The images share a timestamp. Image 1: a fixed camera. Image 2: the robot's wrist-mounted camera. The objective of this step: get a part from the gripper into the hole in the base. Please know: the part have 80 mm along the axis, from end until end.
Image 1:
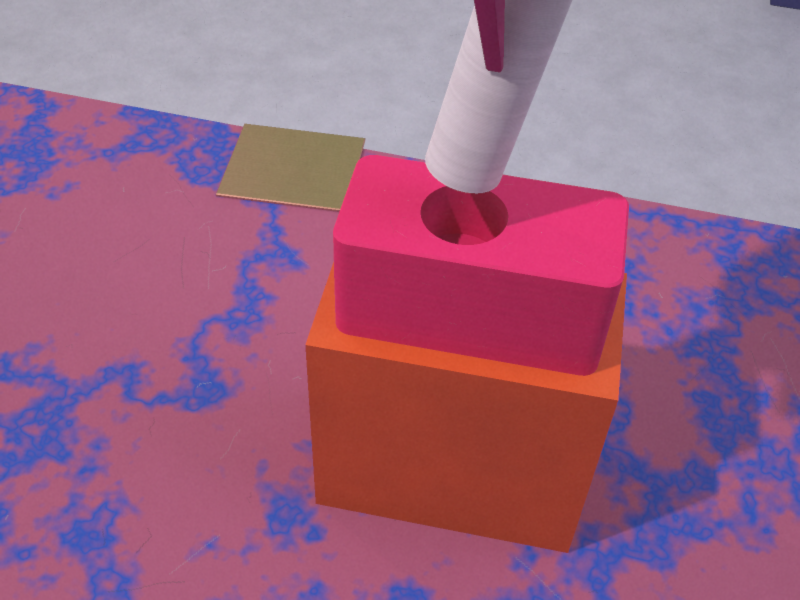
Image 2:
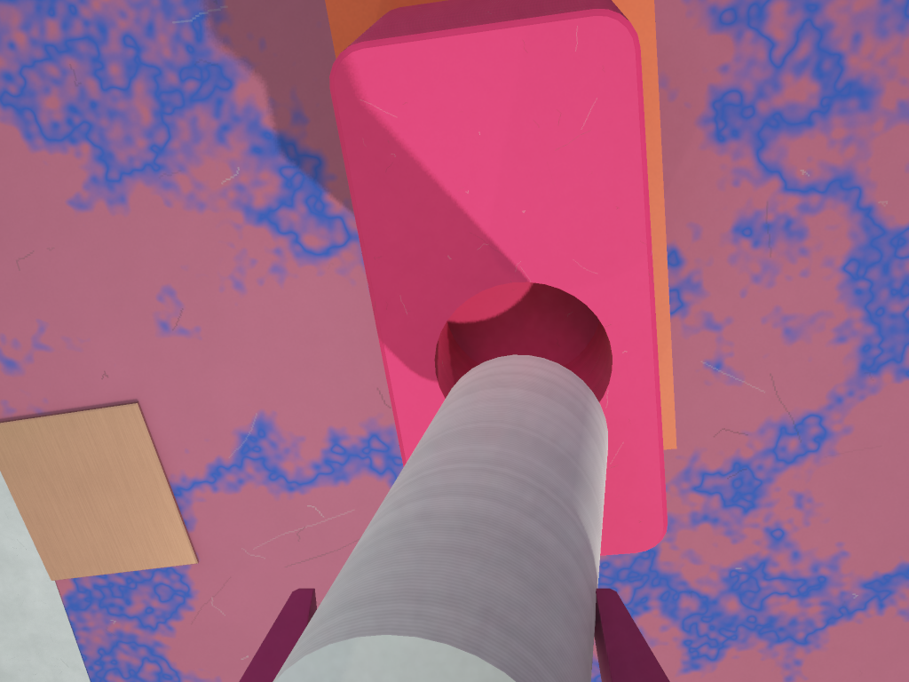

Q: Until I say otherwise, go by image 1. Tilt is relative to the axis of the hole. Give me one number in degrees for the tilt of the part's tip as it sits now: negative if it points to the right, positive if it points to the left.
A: +11.6°
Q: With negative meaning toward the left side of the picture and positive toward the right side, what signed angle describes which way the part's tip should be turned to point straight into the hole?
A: +11.6°
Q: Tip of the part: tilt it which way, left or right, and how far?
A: 11.6° to the right
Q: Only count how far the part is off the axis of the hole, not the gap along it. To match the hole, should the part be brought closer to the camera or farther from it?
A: Closer
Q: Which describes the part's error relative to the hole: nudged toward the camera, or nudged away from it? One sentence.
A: It's nudged away from the camera.
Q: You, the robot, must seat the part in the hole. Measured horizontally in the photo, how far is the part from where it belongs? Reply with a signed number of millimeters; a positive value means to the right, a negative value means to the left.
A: -2.1 mm
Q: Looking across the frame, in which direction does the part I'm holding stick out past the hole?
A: To the left.
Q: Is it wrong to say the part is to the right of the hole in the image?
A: Yes
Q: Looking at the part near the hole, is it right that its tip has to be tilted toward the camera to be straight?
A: No
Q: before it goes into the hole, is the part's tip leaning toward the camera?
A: yes
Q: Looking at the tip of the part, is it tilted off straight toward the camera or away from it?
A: Toward
